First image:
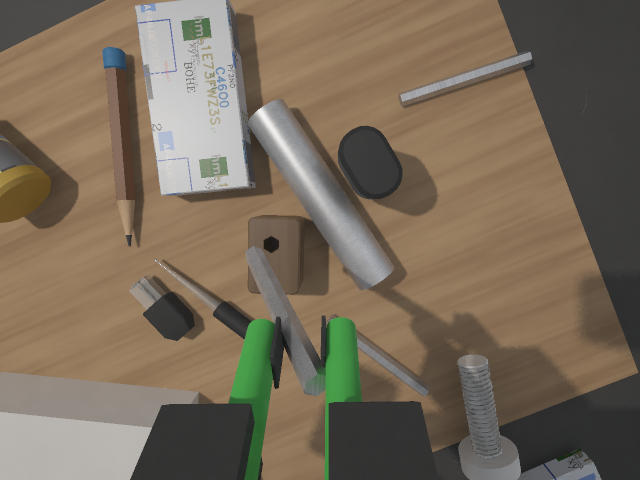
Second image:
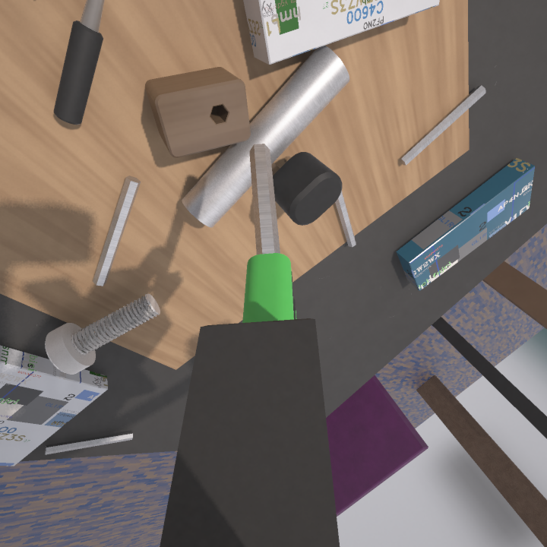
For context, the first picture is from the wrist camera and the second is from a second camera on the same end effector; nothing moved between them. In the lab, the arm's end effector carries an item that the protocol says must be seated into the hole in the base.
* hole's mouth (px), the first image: (271, 244)
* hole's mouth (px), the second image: (219, 114)
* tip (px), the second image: (259, 150)
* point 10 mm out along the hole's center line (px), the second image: (226, 121)
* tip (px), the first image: (253, 254)
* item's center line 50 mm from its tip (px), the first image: (292, 334)

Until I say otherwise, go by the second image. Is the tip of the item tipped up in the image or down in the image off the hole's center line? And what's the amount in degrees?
up, 25°

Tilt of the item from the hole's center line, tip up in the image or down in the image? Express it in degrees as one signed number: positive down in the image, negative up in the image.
-25
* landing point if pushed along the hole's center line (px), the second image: (222, 114)

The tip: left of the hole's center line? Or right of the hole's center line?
right

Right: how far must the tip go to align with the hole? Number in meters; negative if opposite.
-0.0011
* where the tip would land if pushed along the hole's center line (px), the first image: (271, 242)

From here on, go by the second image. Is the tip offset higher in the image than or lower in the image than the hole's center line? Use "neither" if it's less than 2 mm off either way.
neither

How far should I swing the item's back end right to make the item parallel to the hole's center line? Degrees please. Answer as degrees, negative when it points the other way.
+17

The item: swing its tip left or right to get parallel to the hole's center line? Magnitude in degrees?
left, 17°
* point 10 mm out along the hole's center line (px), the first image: (267, 247)
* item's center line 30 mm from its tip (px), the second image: (265, 224)
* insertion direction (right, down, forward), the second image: [-0.41, -0.62, 0.67]
